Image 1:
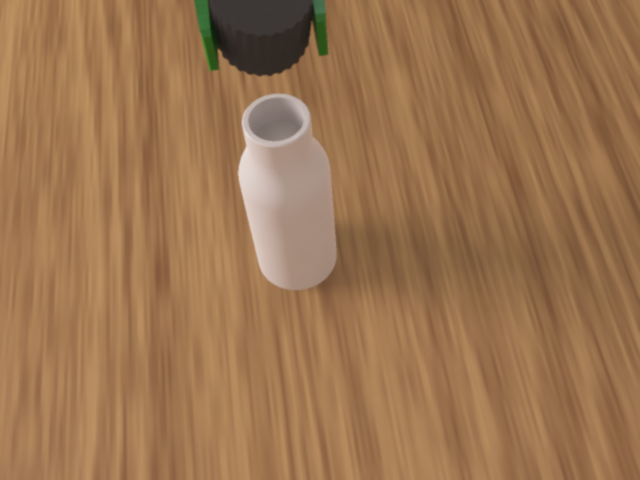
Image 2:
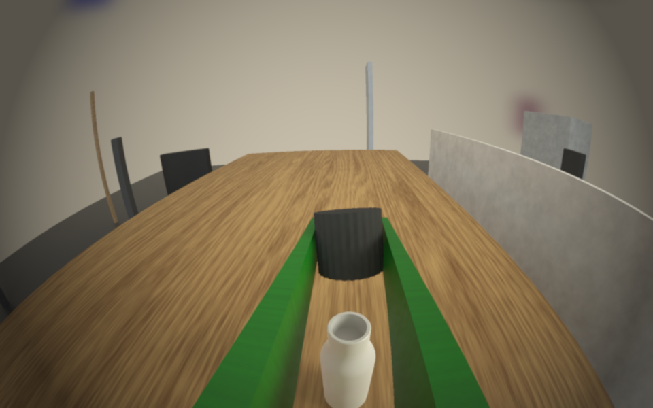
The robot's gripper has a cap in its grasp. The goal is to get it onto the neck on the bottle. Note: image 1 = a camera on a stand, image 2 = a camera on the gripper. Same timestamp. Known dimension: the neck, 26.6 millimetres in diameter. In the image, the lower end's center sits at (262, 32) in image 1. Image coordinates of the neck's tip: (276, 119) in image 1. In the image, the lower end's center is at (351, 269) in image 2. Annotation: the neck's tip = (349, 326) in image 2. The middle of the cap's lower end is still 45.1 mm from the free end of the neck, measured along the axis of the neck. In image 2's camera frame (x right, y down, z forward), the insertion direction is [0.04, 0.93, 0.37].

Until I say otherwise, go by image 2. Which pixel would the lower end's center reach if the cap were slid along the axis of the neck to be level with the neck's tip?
(349, 327)
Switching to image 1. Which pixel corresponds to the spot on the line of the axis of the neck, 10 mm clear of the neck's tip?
(273, 101)
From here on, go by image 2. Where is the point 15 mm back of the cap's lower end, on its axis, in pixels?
(349, 239)
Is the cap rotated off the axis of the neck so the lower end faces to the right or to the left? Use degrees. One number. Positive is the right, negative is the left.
4
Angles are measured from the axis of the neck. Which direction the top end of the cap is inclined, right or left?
It is inclined to the left.
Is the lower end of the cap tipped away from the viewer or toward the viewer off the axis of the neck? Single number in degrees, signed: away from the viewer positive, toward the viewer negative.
-19
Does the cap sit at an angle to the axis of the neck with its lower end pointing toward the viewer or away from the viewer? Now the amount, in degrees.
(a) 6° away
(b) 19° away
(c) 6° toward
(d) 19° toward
d
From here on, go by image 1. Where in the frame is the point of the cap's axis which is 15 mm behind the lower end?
(262, 10)
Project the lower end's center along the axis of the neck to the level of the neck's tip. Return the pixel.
(276, 118)
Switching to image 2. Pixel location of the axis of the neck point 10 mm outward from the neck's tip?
(349, 316)
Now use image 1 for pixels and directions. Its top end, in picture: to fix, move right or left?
left
